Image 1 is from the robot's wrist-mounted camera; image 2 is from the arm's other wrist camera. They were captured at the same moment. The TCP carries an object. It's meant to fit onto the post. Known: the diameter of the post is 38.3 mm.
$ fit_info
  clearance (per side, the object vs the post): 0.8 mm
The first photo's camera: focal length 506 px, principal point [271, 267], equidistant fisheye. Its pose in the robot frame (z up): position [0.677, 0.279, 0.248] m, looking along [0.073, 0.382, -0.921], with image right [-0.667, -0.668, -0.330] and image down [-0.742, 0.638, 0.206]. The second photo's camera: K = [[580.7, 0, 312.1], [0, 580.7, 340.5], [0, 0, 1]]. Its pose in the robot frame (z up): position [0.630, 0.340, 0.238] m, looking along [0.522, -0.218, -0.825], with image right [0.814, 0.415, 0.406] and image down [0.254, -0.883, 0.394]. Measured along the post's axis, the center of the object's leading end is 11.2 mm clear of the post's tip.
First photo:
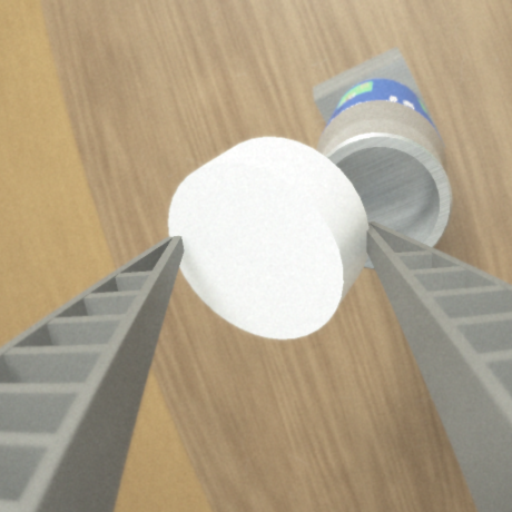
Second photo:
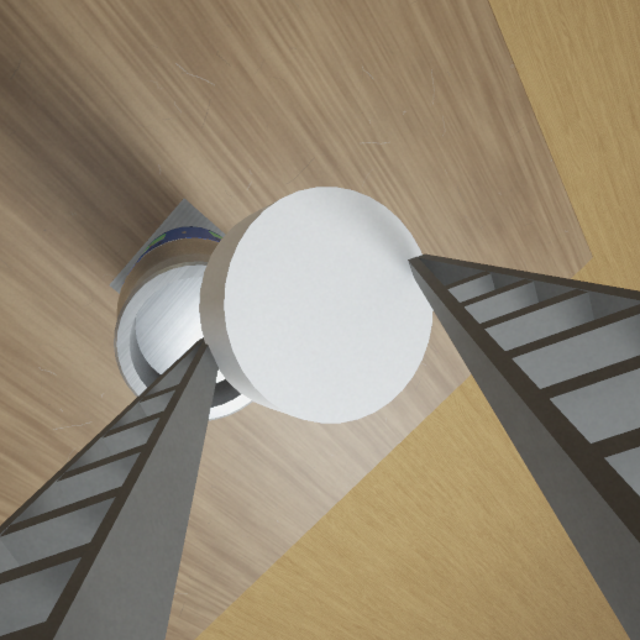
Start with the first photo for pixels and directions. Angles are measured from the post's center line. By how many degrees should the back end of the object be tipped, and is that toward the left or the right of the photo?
15°, toward the right.

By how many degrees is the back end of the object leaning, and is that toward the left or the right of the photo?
15°, toward the left.

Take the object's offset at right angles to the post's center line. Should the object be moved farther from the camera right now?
No

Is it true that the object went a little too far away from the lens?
Yes

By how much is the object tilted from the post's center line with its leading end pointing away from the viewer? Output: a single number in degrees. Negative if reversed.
-10

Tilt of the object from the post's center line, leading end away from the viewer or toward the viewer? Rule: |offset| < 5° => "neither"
toward

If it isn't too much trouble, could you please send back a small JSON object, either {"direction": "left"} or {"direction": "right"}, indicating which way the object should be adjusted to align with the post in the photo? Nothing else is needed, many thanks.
{"direction": "right"}

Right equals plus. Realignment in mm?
22.4 mm
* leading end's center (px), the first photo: [283, 223]
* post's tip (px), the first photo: [380, 205]
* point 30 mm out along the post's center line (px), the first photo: [378, 255]
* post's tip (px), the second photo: [200, 344]
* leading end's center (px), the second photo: [300, 308]
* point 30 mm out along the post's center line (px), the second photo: [205, 383]
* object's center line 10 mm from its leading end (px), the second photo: [321, 306]
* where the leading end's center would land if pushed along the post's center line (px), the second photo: [291, 299]
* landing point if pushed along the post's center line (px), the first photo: [291, 208]

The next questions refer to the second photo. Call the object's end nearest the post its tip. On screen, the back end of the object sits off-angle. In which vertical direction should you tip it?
Down

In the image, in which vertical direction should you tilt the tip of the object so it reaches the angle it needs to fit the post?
Up
